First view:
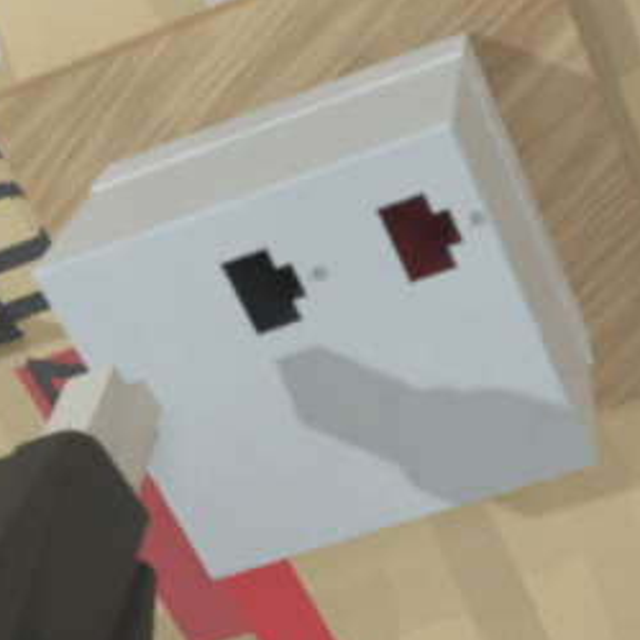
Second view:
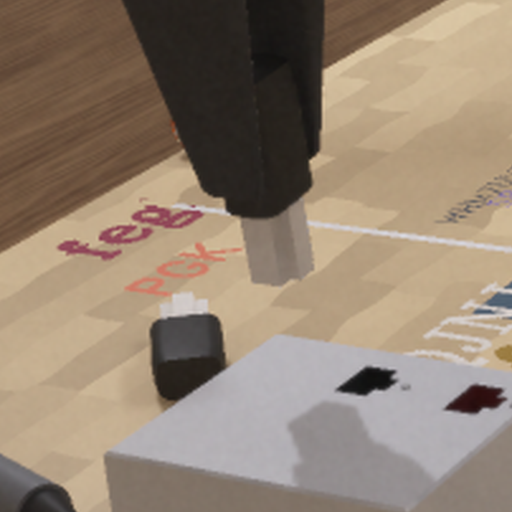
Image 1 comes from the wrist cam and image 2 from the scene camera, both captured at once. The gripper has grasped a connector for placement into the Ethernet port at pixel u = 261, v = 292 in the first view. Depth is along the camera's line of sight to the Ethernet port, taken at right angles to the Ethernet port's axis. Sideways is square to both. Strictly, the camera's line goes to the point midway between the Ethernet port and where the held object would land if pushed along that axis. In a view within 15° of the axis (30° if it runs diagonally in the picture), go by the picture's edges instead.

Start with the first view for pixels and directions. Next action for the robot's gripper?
Swing the connector's rear end 4° to the left and 4° nearer to the camera, pivoting on its tip. Move the connector 11.4 mm to the right and 11.9 mm nearer to the camera. Then slide it straight in.
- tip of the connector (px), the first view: [114, 404]
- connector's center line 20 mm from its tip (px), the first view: [69, 518]
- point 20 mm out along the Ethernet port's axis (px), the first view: [231, 369]
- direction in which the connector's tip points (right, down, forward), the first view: [0.01, -0.48, 0.88]
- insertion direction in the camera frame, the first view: [0.04, -0.40, 0.92]
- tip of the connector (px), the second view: [283, 272]
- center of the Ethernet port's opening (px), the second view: [366, 380]
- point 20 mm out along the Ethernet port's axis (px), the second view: [356, 282]
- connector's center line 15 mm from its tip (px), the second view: [270, 199]
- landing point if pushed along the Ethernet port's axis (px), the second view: [293, 367]
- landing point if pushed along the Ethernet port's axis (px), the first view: [155, 326]
